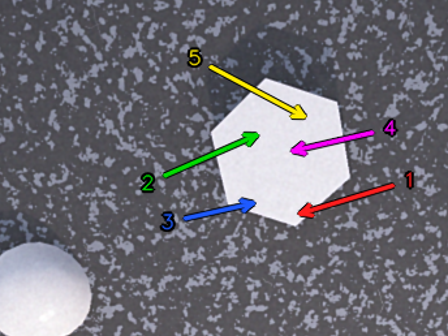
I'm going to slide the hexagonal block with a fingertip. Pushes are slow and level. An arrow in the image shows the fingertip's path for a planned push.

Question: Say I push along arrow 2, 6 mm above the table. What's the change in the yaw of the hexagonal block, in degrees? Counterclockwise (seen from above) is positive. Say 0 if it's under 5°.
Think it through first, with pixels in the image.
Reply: The push goes from (165, 175) to (256, 135).
In the image, it goes mostly right.
The center of mass is at (280, 155).
The push's line passes above the center of mass.
Pushing right, above the center of mass, turns it clockwise.
Answer: -19
